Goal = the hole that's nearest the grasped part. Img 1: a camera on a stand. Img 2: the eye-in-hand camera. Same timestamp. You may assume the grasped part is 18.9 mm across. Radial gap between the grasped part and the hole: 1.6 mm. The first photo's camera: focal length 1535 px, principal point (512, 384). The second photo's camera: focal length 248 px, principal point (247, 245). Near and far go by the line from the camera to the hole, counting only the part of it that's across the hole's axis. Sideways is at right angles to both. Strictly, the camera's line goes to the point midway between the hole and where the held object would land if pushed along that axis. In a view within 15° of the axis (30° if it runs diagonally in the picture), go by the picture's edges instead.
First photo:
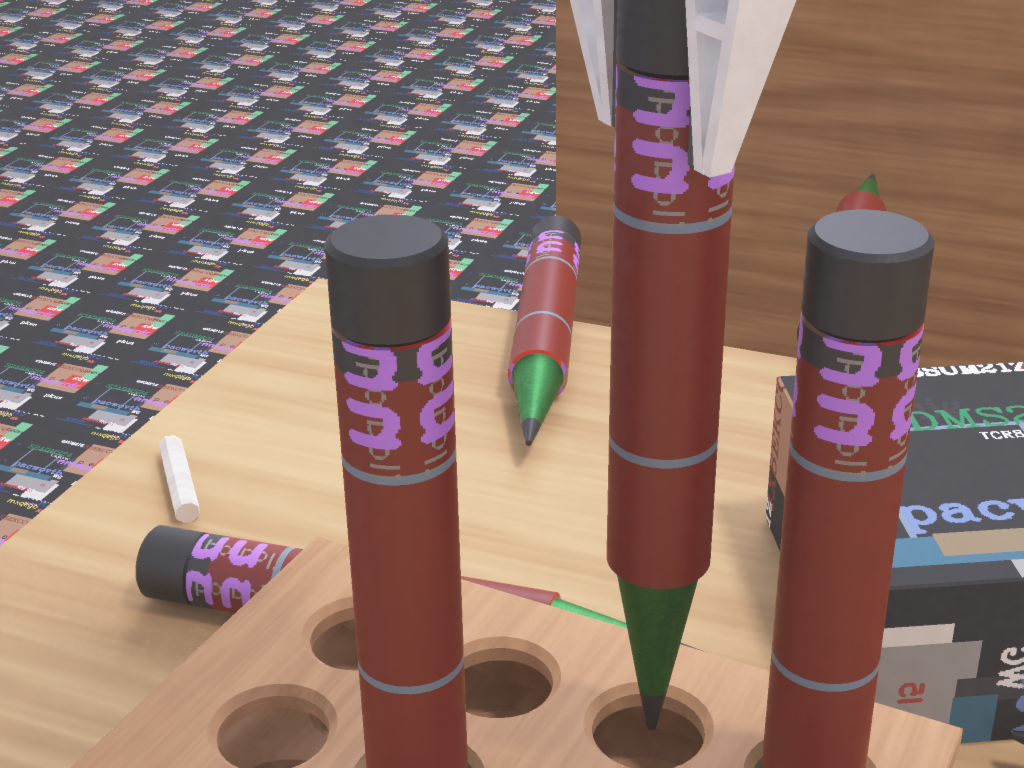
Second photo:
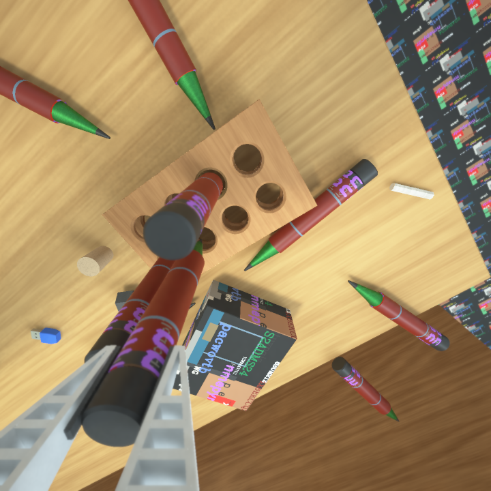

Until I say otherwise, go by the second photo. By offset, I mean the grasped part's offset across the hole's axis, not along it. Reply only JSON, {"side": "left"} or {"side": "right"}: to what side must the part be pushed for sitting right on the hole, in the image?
{"side": "right"}
